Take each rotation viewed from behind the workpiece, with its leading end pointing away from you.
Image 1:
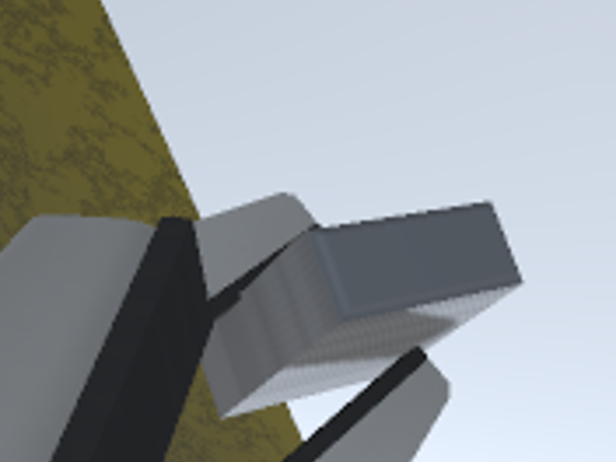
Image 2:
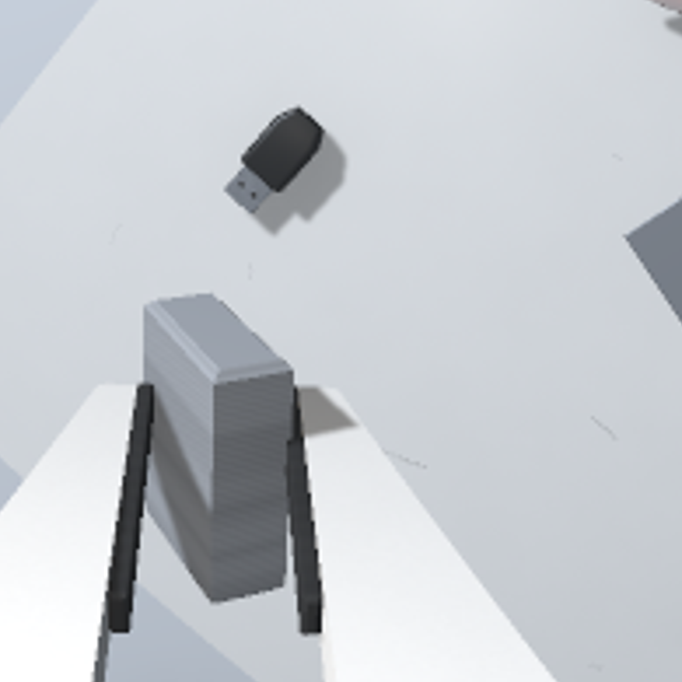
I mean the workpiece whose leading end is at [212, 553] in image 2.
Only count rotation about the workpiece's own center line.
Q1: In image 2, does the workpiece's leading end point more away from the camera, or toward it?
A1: Away

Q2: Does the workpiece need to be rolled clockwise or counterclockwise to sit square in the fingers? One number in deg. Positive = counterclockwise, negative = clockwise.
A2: -22.8
